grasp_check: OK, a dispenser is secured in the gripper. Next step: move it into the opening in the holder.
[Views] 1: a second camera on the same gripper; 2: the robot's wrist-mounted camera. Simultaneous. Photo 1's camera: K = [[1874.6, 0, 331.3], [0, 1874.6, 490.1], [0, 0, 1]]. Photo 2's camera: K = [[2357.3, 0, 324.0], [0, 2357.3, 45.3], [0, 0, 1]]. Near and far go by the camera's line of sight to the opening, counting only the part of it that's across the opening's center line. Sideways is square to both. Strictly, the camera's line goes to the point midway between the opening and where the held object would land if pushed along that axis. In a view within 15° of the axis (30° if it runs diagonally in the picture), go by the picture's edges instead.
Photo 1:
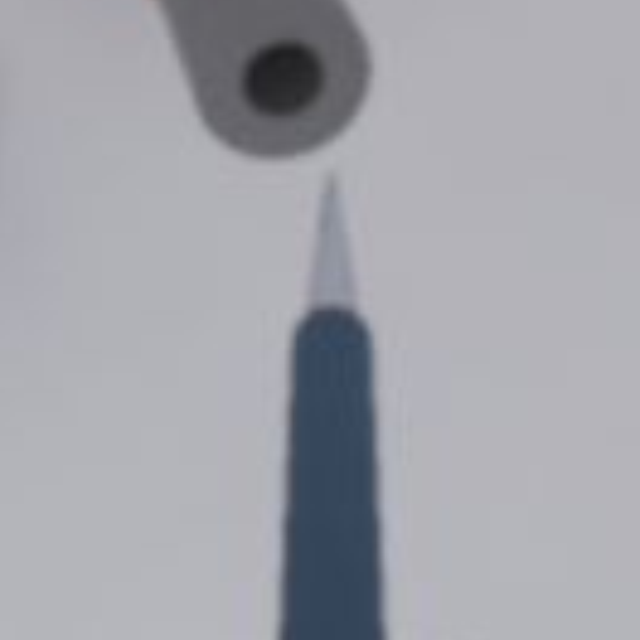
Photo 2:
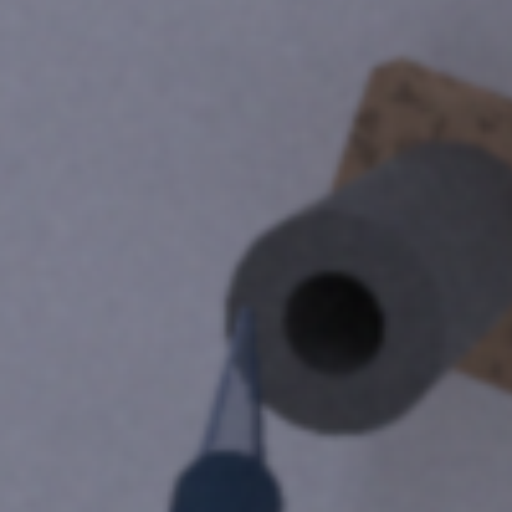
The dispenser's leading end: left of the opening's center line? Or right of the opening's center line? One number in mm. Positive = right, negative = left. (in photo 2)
-3.4

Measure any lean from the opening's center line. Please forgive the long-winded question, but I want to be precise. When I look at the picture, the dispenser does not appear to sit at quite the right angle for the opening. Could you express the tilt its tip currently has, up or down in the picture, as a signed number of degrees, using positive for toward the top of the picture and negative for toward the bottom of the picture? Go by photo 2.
+6°

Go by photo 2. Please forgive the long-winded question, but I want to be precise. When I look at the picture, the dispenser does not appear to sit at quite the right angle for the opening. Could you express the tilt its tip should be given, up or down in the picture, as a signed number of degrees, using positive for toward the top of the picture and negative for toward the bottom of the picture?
-6°

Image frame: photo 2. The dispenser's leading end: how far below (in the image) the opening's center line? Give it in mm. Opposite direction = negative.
-3.3

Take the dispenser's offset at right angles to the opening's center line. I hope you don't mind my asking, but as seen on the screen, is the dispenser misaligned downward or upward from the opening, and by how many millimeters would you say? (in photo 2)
Upward, 3.3 mm
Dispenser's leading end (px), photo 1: (331, 175)
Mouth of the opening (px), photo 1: (283, 79)
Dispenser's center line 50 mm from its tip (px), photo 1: (331, 419)
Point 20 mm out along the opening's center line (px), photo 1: (329, 183)
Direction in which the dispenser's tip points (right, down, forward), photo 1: [0.00, -0.51, 0.86]
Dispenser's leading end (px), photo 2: (247, 311)
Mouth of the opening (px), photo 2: (333, 324)
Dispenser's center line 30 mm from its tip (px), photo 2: (231, 458)
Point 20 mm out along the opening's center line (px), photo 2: (258, 382)
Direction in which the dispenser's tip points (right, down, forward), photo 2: [0.00, -0.20, 0.98]
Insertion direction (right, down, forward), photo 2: [0.27, -0.10, 0.96]
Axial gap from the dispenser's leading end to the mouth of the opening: 12.0 mm
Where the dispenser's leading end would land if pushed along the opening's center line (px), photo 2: (292, 281)
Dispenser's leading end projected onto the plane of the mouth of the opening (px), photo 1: (304, 114)

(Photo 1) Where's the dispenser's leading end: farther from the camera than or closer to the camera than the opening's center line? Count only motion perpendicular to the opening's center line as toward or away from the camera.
Farther

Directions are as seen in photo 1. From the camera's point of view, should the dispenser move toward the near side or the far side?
Toward the near side.
